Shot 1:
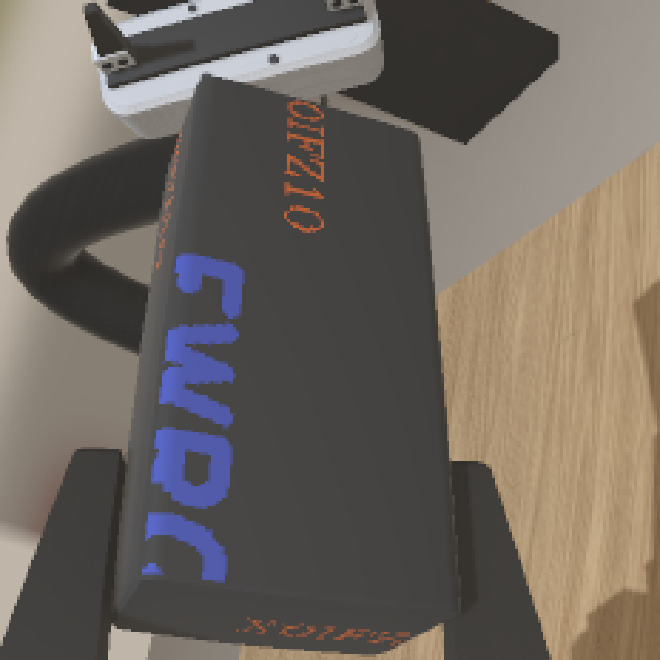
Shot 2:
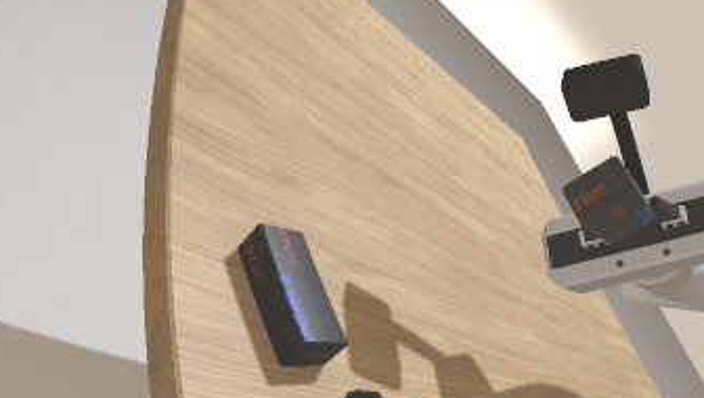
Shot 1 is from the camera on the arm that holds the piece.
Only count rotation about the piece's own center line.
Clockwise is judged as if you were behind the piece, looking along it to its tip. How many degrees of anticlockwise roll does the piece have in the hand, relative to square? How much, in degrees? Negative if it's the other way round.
-17
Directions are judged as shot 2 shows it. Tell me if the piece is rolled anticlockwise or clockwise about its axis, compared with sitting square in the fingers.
Anticlockwise
